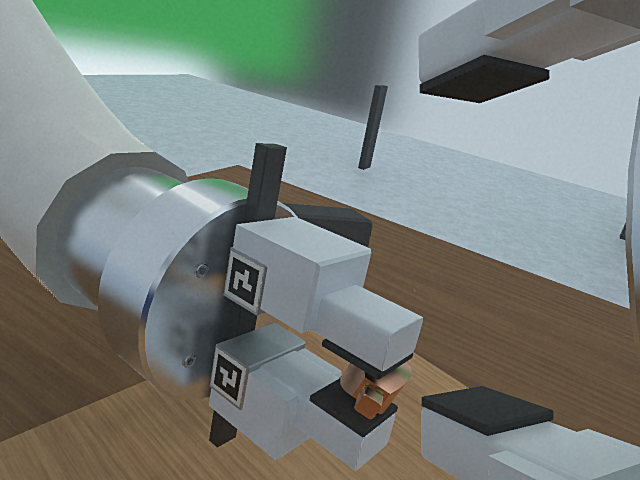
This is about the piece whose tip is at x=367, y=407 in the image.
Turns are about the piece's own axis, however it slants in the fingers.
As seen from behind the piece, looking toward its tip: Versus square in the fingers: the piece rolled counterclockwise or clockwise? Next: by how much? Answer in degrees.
Counterclockwise, 18 deg
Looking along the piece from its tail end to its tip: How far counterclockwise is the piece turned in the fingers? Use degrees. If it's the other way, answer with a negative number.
+18
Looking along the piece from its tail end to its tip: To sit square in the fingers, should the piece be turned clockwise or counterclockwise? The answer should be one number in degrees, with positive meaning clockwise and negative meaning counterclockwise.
+18
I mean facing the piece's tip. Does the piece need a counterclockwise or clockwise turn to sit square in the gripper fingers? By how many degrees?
Counterclockwise, 18 deg
